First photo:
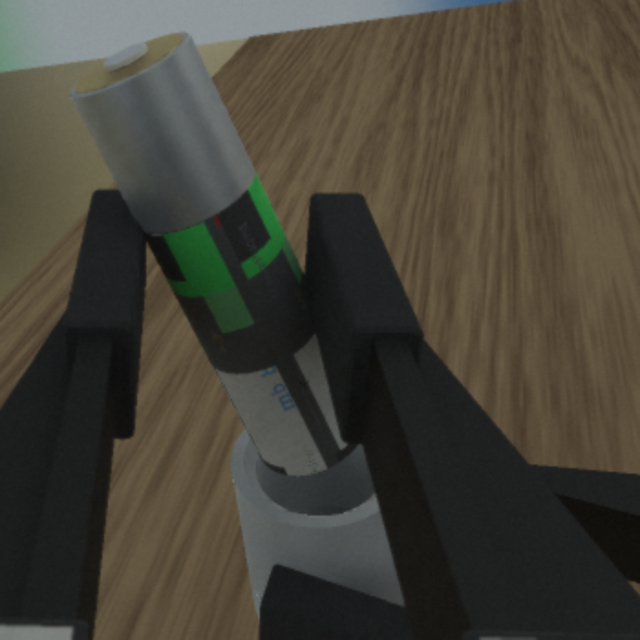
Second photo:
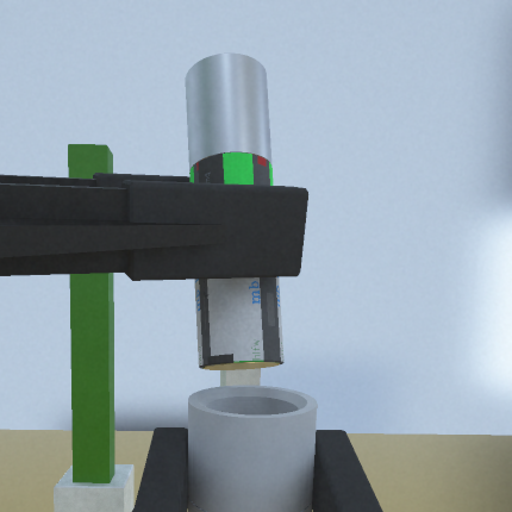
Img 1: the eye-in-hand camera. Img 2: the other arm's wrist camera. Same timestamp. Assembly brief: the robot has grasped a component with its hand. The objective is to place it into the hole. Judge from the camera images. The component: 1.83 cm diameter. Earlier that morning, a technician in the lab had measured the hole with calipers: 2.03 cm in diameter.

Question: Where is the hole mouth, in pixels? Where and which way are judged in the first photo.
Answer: (317, 456)

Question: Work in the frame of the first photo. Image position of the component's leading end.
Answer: (313, 431)

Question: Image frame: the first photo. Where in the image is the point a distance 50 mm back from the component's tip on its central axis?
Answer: (175, 156)

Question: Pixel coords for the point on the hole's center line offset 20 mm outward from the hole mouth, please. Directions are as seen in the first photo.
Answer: (304, 352)

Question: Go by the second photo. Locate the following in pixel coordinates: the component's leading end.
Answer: (241, 366)

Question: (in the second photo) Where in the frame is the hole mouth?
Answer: (252, 399)

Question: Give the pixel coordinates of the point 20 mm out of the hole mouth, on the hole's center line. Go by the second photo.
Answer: (254, 307)

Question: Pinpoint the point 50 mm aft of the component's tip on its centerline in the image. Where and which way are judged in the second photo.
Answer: (229, 142)

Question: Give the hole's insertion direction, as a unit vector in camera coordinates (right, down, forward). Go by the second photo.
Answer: [-0.01, 0.98, 0.20]

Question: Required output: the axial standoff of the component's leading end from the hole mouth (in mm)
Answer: 7.4 mm

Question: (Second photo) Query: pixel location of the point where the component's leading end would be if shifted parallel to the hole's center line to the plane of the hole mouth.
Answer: (240, 400)

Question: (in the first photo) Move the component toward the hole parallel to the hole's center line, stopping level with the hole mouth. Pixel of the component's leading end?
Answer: (318, 469)

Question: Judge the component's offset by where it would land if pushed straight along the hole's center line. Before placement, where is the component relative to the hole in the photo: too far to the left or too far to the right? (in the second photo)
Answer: It's too far to the left.

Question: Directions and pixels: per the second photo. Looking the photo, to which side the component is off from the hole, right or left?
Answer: Left

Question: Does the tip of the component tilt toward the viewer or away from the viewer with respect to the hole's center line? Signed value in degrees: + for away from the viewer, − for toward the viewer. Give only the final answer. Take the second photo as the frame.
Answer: -15.8

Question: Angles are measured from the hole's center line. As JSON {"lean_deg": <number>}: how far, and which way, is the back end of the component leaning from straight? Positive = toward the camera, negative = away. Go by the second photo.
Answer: {"lean_deg": -15.8}

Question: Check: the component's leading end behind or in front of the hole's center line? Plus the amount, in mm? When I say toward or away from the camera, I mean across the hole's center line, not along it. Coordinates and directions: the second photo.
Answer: in front, 0.9 mm

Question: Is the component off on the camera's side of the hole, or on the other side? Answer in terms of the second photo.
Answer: the camera's side

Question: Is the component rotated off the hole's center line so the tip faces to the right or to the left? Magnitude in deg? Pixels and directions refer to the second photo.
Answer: right, 4.5°

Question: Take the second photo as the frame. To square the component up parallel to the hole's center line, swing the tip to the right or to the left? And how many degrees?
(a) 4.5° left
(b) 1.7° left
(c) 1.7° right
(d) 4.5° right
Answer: a

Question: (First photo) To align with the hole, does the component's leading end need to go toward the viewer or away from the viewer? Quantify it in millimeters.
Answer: away, 2.6 mm

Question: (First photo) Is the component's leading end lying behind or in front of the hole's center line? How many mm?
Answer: in front, 2.6 mm
